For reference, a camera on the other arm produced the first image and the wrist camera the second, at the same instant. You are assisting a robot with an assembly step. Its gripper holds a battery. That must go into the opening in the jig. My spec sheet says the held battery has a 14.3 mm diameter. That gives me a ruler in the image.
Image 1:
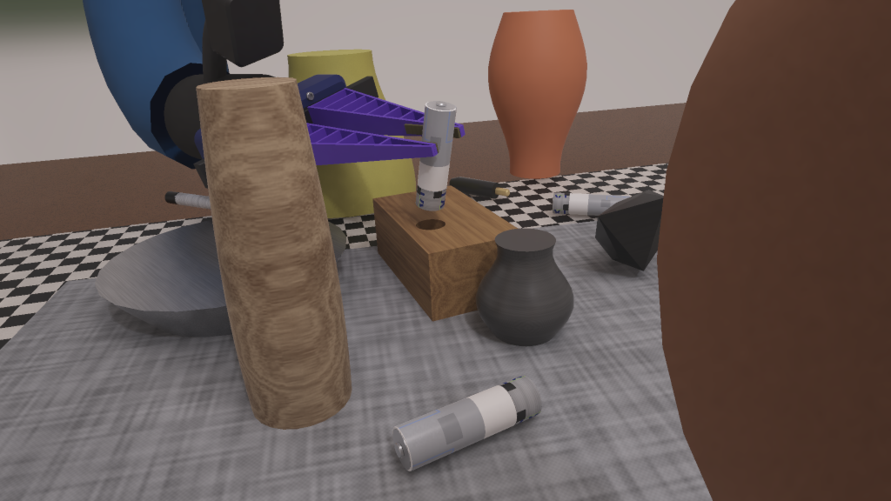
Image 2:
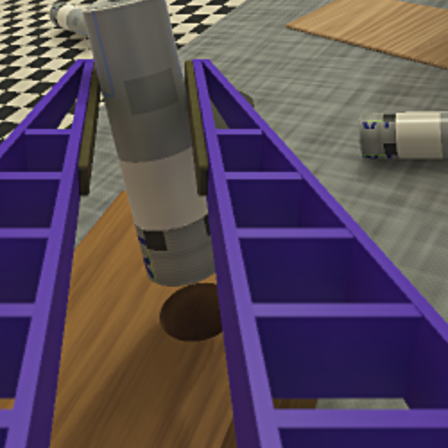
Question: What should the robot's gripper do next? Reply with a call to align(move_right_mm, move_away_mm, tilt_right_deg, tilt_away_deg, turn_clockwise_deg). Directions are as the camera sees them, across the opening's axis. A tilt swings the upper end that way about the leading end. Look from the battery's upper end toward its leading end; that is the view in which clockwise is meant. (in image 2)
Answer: align(0.1, -0.1, -1, -12, 0)

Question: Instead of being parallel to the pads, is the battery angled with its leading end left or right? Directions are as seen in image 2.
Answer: Right
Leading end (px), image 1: (429, 204)
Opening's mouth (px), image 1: (430, 224)
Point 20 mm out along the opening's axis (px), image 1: (428, 186)
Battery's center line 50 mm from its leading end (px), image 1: (441, 105)
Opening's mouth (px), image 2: (198, 310)
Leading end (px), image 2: (185, 266)
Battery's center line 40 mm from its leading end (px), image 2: (135, 55)
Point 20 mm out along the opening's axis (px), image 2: (175, 223)
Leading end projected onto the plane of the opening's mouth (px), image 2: (197, 310)
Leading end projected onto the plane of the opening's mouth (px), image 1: (431, 224)
